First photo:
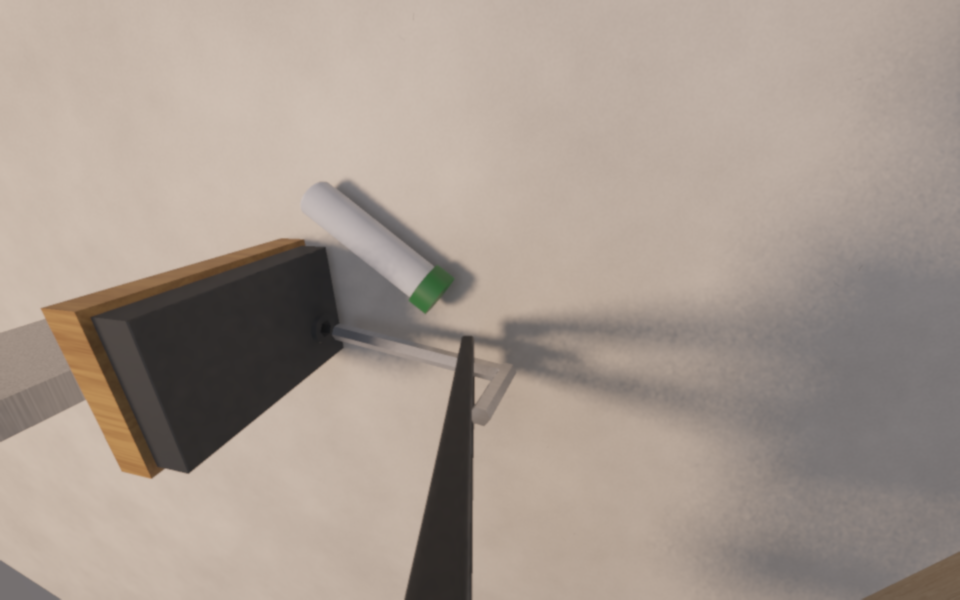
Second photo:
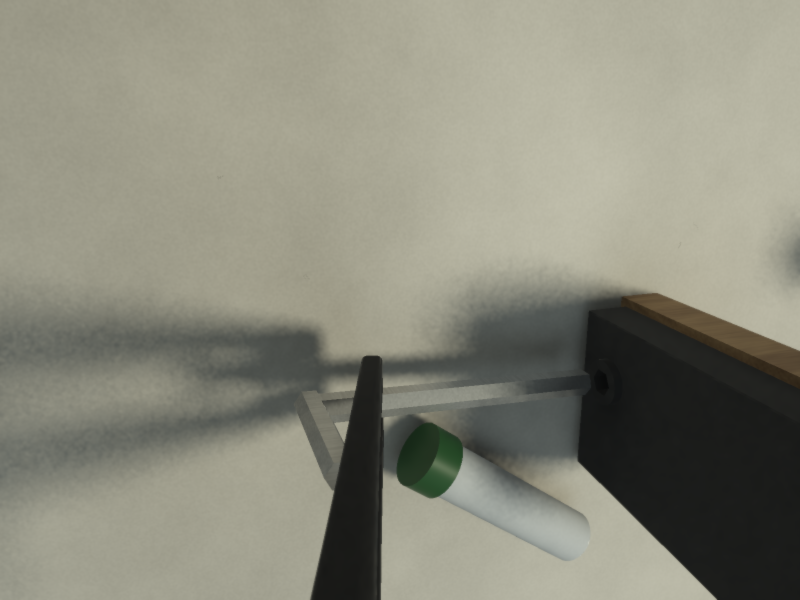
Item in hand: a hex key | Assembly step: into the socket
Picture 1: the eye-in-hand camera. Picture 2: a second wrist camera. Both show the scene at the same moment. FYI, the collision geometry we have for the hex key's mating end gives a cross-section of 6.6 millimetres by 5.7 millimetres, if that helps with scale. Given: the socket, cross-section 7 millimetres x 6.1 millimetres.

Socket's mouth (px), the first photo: [325, 328]
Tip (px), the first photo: [336, 331]
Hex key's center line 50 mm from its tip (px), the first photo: [450, 360]
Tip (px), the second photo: [584, 381]
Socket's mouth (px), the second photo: [601, 382]
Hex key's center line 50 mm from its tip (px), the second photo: [402, 400]
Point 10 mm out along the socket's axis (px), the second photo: [566, 387]
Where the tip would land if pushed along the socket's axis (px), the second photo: [600, 379]
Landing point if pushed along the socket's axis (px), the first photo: [326, 330]
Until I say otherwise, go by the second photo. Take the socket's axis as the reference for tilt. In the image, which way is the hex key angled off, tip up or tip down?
Tip down
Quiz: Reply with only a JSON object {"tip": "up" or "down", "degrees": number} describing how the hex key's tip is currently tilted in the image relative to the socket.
{"tip": "down", "degrees": 2}
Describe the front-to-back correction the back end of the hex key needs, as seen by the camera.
Leaning away from the camera
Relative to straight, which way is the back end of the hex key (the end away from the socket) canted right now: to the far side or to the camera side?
Camera side
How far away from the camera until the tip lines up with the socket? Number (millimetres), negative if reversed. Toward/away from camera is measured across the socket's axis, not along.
0.2
